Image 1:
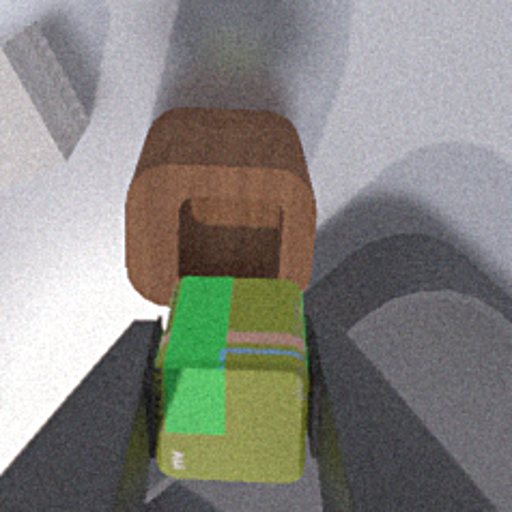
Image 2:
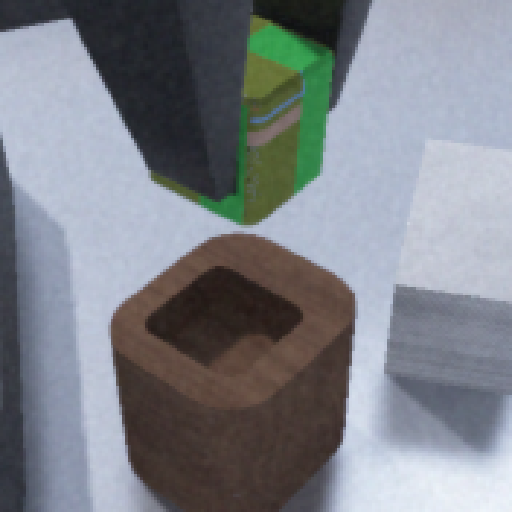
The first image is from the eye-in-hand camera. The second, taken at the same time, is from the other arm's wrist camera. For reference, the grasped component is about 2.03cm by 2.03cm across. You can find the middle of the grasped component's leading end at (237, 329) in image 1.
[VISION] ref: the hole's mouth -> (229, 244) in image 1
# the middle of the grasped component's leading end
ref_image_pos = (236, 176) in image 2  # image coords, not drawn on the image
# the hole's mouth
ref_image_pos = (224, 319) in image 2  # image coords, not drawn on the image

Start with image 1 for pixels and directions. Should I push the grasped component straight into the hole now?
No. Tilt the grasped component's rear end 3° right, pivoting on its leading end. Twist it 3° clockwise, as seen from its rear end. Shift the grasped component 1.5 mm left and 4.5 mm away from the camera. Then guide it straight in.
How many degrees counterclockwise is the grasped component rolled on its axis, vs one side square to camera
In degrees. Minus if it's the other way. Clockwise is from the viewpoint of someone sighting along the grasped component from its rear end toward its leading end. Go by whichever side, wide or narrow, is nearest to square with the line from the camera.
4
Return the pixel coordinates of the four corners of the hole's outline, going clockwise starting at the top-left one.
(178, 195), (285, 200), (277, 290), (176, 286)
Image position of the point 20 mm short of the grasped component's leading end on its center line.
(230, 422)
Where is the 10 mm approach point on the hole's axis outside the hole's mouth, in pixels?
(229, 270)
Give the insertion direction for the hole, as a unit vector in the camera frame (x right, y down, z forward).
[0.00, -0.35, 0.94]
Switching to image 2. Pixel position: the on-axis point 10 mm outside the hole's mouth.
(223, 277)
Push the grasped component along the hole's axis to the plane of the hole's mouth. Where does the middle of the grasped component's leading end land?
(239, 334)
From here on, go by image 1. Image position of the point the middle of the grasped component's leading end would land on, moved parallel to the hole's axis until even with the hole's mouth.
(236, 225)
